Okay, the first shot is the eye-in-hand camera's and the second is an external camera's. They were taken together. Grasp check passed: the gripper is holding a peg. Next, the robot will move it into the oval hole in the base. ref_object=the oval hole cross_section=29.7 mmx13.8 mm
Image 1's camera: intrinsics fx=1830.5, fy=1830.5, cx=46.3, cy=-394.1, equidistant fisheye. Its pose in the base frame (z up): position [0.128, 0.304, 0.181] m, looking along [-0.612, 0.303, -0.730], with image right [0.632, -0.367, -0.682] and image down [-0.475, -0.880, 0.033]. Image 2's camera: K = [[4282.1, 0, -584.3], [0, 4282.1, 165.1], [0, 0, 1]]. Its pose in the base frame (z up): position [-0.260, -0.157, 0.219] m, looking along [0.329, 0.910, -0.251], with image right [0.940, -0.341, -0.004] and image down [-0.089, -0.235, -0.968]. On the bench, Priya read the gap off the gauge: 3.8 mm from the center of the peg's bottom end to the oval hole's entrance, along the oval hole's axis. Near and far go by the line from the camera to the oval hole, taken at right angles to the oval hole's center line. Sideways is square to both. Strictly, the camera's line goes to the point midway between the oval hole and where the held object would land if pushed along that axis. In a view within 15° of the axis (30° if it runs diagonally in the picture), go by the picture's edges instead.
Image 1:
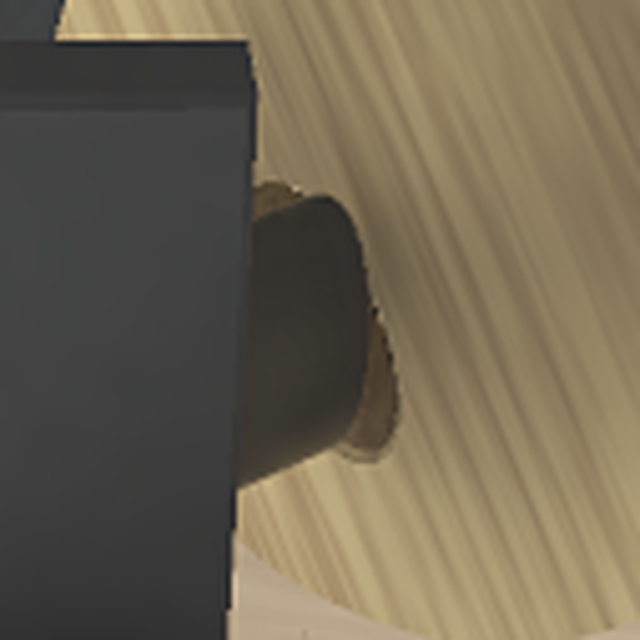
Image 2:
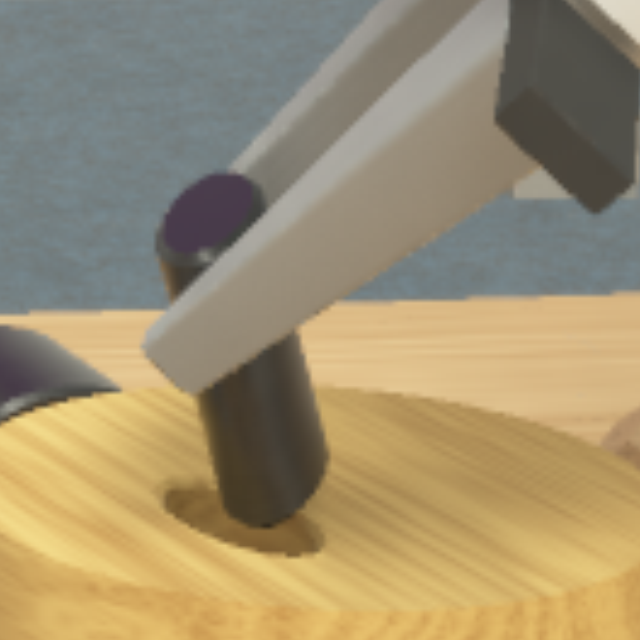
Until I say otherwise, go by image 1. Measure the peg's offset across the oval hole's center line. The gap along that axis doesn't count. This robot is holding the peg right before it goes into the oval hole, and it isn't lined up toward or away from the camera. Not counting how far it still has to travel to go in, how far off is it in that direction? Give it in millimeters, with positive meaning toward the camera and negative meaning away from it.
+5.2 mm
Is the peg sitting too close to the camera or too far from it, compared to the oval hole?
Too close
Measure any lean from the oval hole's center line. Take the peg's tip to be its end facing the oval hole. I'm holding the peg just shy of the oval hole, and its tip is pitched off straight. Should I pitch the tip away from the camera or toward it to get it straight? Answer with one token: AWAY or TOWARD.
AWAY
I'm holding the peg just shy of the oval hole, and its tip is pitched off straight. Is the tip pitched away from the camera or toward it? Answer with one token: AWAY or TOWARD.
TOWARD
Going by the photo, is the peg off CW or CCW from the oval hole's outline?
It's off 37° CW.
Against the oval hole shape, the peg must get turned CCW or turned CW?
CCW
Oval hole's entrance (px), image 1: (314, 321)
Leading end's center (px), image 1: (332, 322)
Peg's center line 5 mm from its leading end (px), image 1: (290, 340)
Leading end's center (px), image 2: (277, 482)
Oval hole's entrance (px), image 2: (238, 515)
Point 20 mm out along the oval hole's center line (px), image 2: (245, 362)
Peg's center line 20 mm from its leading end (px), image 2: (239, 337)
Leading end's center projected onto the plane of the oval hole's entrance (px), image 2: (275, 510)
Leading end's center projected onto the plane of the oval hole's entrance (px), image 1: (354, 309)
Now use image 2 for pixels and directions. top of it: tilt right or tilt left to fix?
right
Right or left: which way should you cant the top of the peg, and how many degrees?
Right, 16 degrees
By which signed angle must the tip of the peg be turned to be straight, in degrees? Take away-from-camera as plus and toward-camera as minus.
-6°
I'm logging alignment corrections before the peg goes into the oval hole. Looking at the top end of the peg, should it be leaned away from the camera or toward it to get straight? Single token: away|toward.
away
